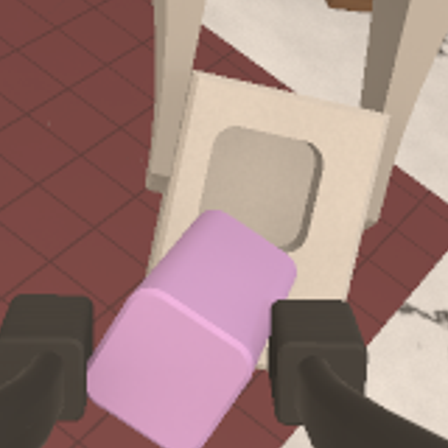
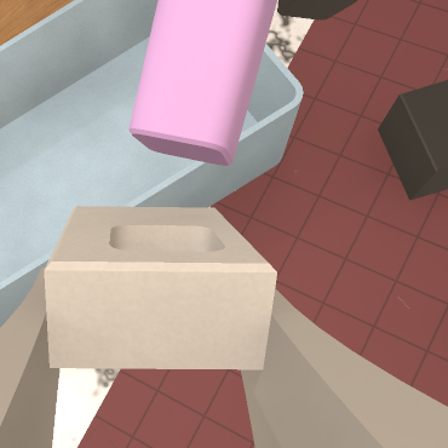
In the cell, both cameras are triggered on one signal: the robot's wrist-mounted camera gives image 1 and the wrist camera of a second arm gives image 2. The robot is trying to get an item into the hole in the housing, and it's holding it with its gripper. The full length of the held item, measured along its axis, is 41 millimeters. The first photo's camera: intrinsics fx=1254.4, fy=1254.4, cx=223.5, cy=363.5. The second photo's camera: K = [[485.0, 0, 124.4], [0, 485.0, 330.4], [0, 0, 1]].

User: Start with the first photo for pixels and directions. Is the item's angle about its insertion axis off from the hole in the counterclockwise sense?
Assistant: No.

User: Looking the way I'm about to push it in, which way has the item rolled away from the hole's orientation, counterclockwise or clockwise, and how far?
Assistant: Clockwise, 20°.

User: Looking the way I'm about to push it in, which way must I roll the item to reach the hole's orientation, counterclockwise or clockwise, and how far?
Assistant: Counterclockwise, 20°.

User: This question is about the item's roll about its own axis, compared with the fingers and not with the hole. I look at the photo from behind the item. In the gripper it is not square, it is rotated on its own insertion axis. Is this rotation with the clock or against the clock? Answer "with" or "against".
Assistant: with

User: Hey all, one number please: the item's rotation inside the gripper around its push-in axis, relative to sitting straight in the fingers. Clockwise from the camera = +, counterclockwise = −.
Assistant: 31°

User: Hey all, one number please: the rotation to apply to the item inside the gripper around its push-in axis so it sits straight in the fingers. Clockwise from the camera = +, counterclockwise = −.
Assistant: -31°

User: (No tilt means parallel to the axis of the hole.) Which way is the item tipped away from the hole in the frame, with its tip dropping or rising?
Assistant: rising

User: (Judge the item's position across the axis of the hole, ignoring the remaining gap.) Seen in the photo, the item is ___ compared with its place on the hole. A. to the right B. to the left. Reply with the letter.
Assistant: B

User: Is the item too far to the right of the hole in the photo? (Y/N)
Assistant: N

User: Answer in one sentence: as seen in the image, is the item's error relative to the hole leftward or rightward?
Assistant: Its error is leftward.

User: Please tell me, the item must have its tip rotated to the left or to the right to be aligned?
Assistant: To the left.

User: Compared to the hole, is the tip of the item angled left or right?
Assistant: Right.

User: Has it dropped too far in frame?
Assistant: Yes

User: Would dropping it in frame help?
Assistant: No

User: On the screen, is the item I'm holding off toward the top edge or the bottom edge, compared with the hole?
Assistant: bottom
